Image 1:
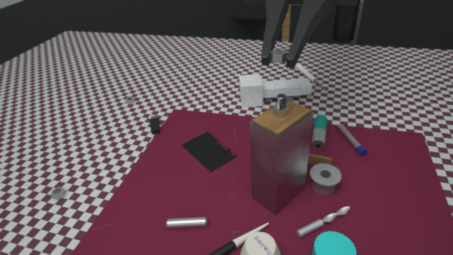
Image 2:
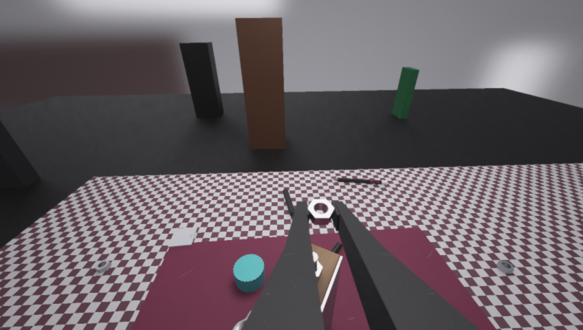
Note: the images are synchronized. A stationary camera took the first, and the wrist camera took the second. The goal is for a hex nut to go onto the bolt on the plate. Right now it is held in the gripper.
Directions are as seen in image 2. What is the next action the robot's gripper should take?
Swing the hex nut's back end 8° away from the viewer, pivoting on its leading end. Move the hex nut 3.8 mm to the left and 2.6 mm toward the viewer. Then push it straight on.
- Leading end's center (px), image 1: [278, 60]
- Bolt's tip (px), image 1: [281, 95]
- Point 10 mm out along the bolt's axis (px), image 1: [282, 87]
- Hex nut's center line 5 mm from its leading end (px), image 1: [278, 55]
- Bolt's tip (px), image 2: [312, 256]
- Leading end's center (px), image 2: [319, 216]
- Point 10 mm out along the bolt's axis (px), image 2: [312, 248]
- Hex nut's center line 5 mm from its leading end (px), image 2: [320, 211]
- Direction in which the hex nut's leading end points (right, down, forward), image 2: [0.00, 0.78, 0.62]
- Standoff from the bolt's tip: 41.8 mm
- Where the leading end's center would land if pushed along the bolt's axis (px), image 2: [317, 254]
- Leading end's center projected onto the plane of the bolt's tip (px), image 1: [277, 96]
